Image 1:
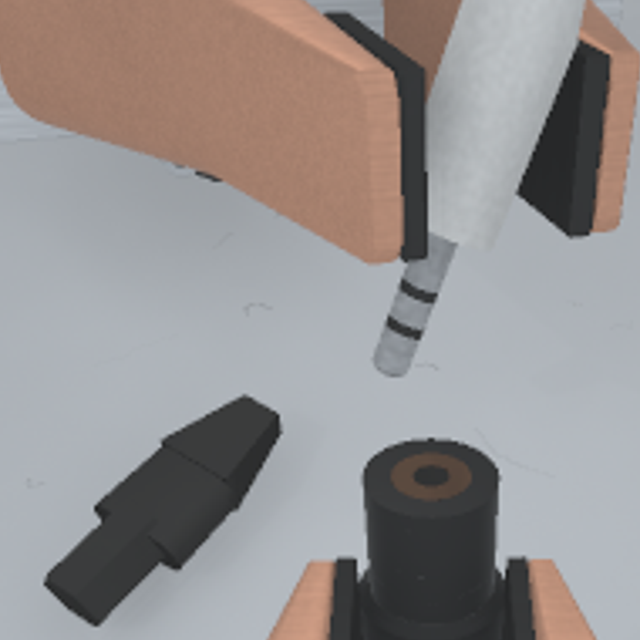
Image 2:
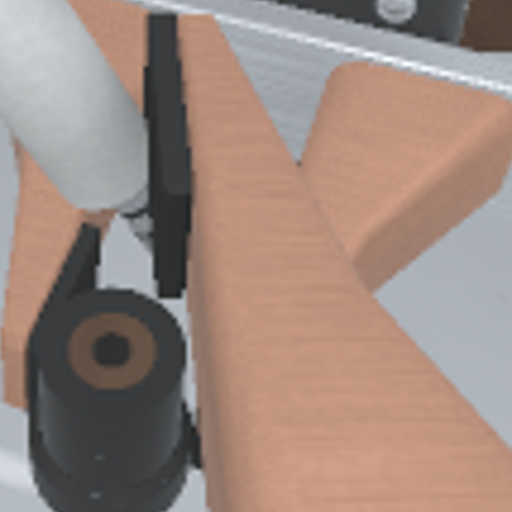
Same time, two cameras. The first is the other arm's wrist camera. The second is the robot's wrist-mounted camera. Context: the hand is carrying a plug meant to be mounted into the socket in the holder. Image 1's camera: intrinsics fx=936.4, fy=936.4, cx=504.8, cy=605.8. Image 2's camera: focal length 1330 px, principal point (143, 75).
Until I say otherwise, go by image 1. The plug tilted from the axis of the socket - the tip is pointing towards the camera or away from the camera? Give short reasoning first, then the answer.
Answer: If it were straight, the plug would be seen about 61° from end-on
It's seen about 71° from end-on
Its tail end leans 71 - 61 = 10° away from the camera, so its tip points towards the camera
Final answer: Towards
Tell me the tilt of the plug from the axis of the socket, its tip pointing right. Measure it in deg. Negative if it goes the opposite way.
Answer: -22
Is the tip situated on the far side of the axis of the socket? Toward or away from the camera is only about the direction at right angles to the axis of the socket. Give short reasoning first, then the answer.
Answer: Image 1: tip at (387, 371), socket at (431, 476)
Image 2: tip at (168, 246), socket at (112, 350)
Let g be the gap along the axis, d the offset away from image 1's camera, and s the offset to the right in image 1
s ≈ -4.1 mm
In image 1 it looks 9.8 mm out along the axis: 0.82 g + 0.57 d + 0.01 s = 9.8
In image 2 it looks 9.5 mm out along the axis: 0.51 g - 0.82 d + 0.25 s = 9.5
Solving: g = 14.6 mm, d = -3.7 mm
Final answer: No
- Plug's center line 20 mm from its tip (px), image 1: (469, 156)
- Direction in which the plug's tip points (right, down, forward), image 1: [-0.40, 0.78, 0.48]
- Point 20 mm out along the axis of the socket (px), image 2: (114, 232)
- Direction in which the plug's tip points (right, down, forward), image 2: [0.38, 0.60, 0.71]
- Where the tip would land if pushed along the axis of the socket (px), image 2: (162, 330)
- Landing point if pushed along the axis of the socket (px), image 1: (393, 497)
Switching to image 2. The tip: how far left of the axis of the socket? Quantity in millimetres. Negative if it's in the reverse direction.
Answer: -4.9
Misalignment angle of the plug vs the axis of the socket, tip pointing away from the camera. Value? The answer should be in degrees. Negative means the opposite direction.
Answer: 3
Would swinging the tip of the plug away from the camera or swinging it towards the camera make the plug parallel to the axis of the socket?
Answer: Towards
